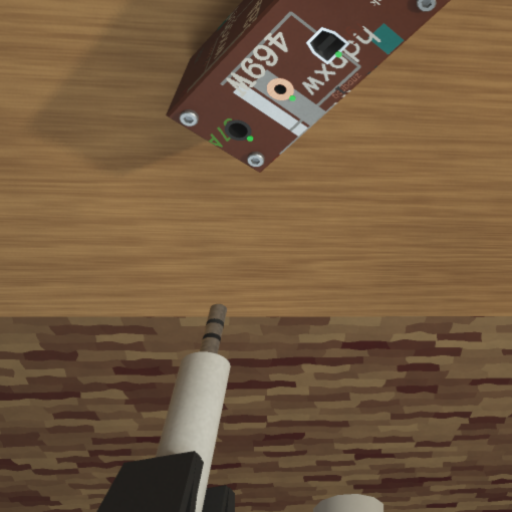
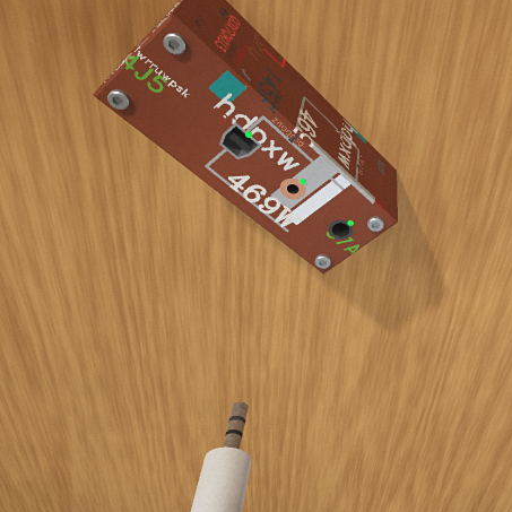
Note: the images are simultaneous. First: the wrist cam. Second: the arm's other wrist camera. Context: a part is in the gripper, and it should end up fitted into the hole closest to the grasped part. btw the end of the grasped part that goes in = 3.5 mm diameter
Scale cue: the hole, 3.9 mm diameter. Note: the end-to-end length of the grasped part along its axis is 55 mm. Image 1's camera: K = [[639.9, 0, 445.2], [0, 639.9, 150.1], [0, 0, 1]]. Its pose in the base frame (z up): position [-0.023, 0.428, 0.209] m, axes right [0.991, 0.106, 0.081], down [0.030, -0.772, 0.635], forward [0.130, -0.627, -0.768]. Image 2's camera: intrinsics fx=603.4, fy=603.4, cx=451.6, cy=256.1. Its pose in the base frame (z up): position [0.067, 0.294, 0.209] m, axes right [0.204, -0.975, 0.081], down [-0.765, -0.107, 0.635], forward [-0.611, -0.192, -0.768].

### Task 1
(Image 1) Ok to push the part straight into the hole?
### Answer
No. Move the part 3.2 mm to the right and 0.6 mm further from the camera. Then guide it straight in.
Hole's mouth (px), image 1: [280, 89]
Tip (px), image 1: [219, 307]
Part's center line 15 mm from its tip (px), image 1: [204, 370]
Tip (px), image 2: [240, 404]
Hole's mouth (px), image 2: [292, 189]
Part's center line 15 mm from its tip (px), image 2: [227, 464]
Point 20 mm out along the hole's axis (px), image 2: [285, 224]
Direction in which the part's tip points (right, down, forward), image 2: [-0.08, -0.64, 0.77]
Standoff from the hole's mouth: 85.1 mm
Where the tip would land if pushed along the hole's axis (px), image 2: [288, 196]
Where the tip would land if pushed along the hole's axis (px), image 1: [270, 85]
